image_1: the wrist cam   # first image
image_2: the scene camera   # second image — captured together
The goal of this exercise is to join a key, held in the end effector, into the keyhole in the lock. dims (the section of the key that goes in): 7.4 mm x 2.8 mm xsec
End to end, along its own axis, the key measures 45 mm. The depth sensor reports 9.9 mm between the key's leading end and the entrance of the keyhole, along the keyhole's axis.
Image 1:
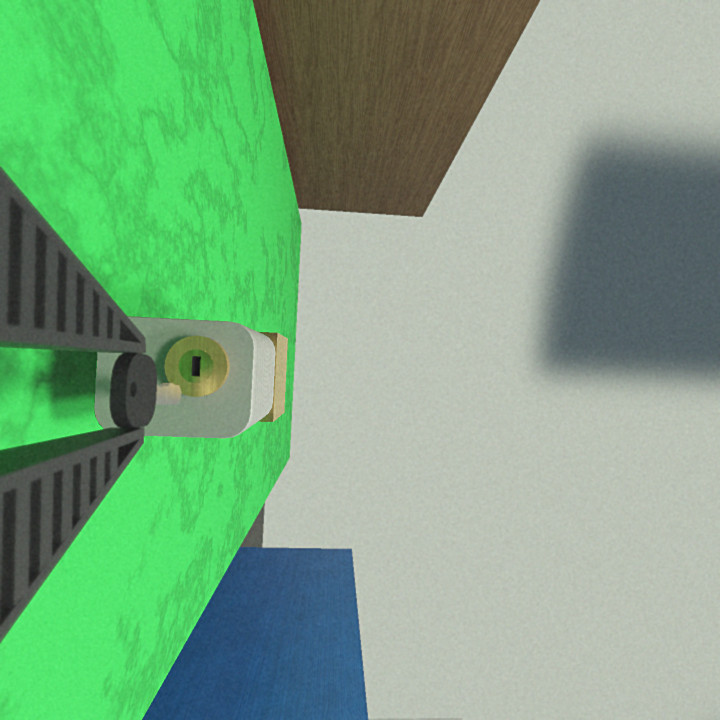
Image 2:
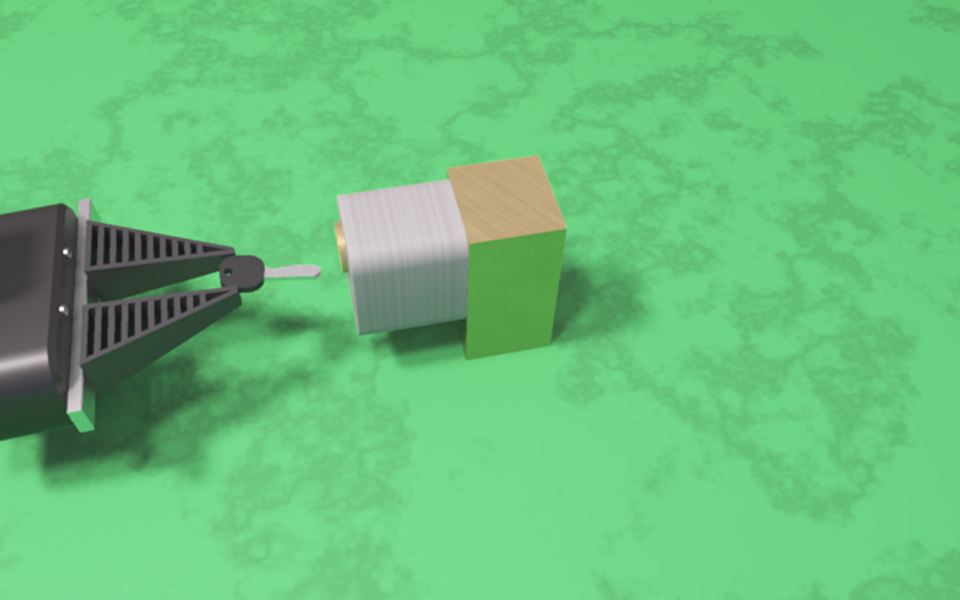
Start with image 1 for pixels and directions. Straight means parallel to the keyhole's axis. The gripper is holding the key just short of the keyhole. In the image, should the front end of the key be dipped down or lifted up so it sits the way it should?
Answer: up
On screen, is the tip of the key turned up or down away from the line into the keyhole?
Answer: down
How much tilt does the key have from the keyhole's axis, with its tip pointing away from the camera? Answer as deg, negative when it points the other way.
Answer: 5
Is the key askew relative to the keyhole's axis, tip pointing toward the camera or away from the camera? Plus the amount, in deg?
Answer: away, 5°
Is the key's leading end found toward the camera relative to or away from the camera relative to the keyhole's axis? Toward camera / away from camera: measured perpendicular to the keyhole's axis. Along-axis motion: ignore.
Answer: away
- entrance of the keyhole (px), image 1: [196, 366]
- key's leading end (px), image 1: [177, 394]
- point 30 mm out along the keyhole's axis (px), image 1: [161, 366]
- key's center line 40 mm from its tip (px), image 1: [128, 389]
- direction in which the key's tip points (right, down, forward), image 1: [-0.14, 0.12, 0.98]
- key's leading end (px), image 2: [320, 271]
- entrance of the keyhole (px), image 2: [338, 247]
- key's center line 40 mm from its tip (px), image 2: [231, 274]
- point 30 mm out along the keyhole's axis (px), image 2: [273, 257]
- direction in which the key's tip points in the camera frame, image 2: [0.99, -0.03, 0.16]
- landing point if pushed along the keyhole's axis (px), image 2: [342, 268]
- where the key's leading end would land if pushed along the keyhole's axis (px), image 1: [187, 392]
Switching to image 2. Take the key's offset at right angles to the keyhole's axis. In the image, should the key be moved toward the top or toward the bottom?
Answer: Top
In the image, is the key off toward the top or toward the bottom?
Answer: Bottom
